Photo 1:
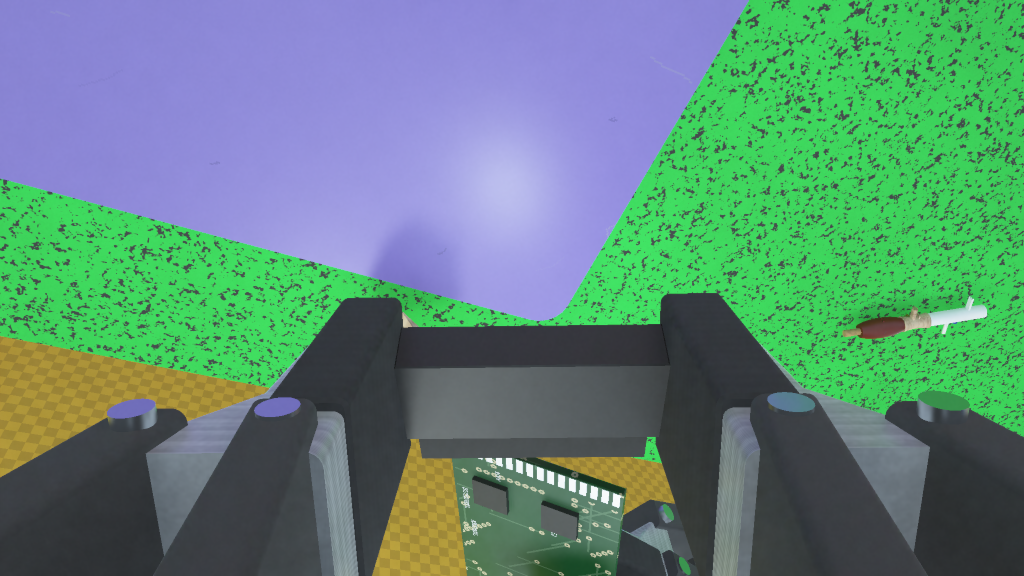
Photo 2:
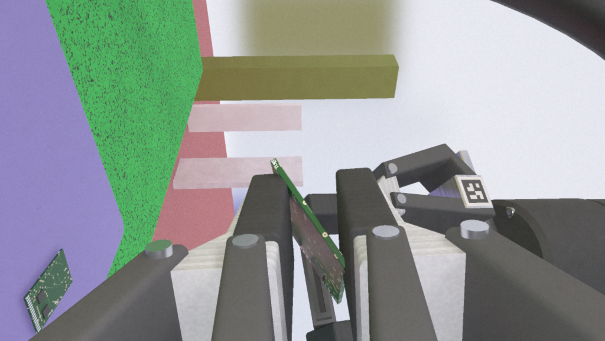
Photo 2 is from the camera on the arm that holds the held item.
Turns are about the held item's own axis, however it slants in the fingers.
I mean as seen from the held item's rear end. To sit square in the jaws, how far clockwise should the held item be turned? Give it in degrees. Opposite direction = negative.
30

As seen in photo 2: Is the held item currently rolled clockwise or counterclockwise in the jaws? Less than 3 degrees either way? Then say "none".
counterclockwise

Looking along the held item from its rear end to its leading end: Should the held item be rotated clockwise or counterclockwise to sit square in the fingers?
clockwise

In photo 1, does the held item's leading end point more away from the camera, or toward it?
toward
